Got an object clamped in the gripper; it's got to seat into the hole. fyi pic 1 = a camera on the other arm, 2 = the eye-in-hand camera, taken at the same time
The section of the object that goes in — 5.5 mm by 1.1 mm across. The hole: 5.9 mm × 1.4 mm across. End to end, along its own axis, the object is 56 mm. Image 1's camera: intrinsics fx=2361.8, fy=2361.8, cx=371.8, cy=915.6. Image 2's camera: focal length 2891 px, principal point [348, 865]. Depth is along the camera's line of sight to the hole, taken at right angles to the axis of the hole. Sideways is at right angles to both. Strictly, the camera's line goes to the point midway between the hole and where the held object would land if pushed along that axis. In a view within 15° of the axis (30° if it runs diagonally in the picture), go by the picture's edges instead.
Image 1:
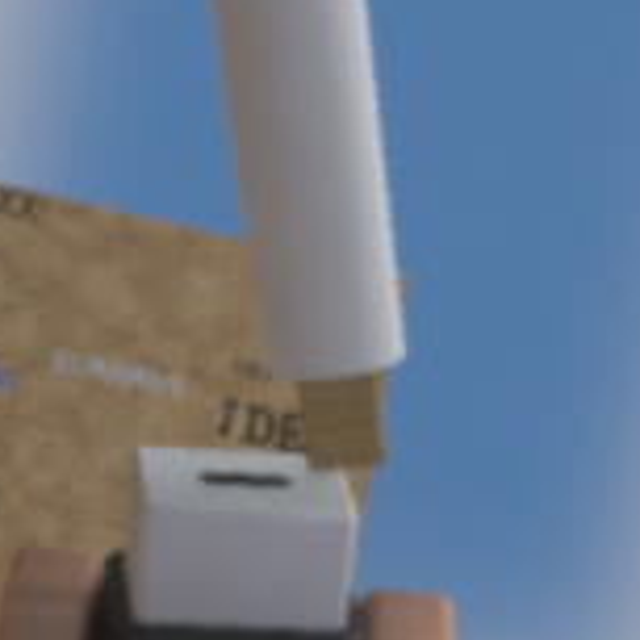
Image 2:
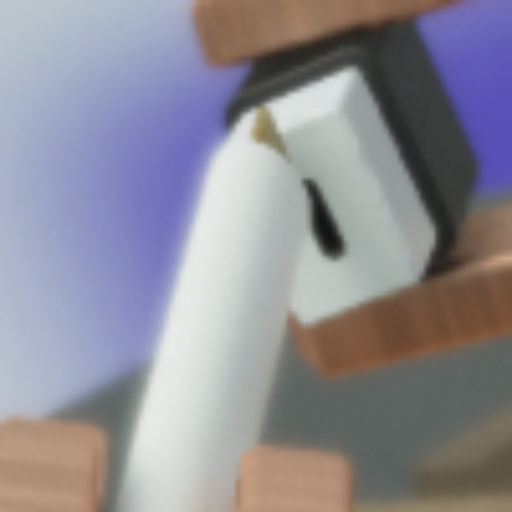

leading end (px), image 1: [348, 467]
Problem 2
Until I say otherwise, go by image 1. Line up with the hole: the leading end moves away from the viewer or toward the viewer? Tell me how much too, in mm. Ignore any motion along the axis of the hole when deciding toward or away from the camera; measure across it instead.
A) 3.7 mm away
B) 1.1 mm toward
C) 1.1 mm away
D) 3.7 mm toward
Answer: B
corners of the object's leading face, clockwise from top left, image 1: [308, 468], [387, 459], [387, 465], [308, 474]
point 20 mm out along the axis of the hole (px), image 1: [273, 187]
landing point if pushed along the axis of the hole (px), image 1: [345, 485]
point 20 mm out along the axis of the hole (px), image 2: [267, 324]
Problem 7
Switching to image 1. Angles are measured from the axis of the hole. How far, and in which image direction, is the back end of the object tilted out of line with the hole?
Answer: 14° to the left
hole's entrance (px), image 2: [319, 219]
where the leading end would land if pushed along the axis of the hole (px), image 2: [278, 132]
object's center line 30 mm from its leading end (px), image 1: [288, 7]
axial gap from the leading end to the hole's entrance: 1.4 mm
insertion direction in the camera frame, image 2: [0.17, -0.54, 0.83]
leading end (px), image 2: [274, 138]
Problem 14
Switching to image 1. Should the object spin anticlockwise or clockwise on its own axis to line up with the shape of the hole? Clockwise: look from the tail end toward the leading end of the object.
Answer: anticlockwise
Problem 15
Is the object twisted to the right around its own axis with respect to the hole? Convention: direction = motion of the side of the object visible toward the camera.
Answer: no
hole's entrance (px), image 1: [244, 479]
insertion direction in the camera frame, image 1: [-0.12, 0.82, 0.56]
